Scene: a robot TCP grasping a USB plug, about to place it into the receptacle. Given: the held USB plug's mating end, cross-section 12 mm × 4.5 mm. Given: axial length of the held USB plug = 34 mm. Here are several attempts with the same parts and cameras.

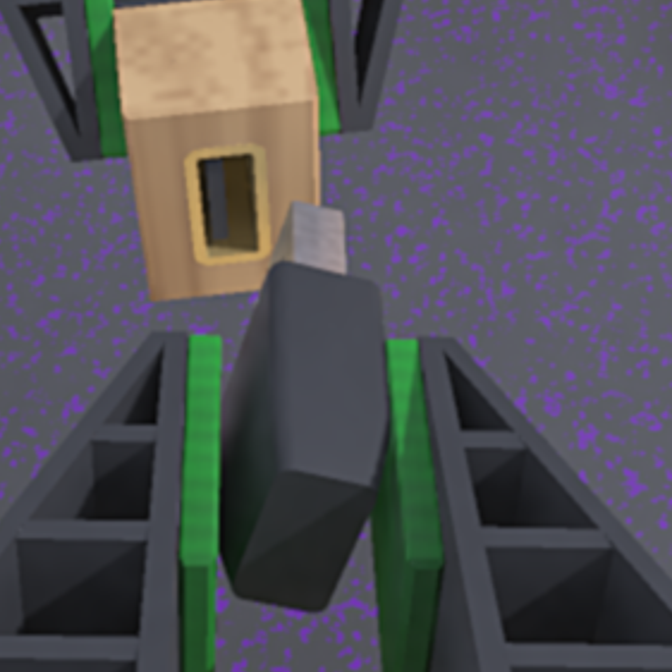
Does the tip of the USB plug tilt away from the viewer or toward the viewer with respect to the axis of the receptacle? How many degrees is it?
Away, 13.8 deg

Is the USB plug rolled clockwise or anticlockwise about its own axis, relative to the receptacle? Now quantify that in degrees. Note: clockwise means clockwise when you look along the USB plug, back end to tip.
Clockwise, 19.3 deg

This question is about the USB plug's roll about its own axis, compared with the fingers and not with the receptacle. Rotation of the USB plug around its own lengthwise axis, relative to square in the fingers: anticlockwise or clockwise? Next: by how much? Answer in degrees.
Clockwise, 14.6 deg
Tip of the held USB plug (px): [296, 261]
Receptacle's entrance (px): [229, 206]

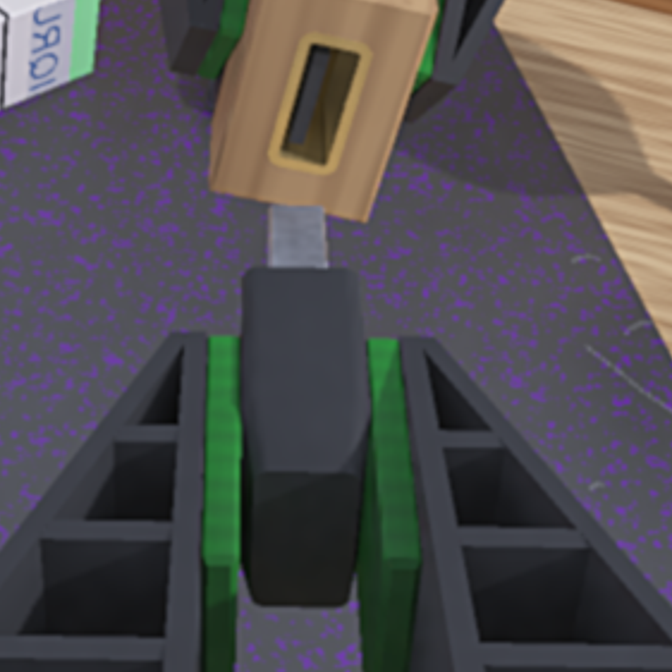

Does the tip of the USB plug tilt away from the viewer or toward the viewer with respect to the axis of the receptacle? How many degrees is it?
Away, 0.6 deg

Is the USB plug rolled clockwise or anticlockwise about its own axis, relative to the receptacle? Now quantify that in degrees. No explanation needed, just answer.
Anticlockwise, 12.1 deg

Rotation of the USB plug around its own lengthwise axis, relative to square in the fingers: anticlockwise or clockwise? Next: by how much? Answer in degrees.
0.0 deg
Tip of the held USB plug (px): [293, 263]
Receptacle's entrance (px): [318, 105]
